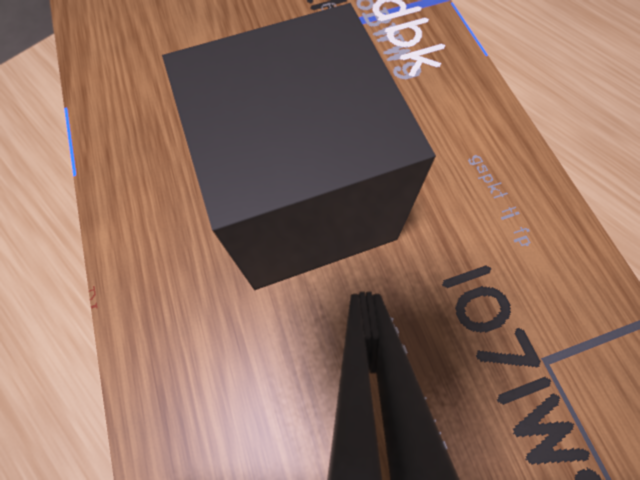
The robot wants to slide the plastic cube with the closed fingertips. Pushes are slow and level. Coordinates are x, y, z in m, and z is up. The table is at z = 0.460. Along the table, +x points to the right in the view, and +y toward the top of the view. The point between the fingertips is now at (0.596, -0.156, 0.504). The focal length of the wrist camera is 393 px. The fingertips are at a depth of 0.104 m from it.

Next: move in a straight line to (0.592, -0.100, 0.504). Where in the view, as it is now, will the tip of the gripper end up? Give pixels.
(341, 131)

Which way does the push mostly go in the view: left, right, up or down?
up

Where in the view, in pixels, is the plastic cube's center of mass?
(297, 161)

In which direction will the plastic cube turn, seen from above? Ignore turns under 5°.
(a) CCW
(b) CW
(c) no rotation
a

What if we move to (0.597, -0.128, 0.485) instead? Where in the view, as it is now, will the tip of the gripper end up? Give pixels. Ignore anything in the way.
(357, 237)

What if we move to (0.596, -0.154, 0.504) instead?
(364, 299)
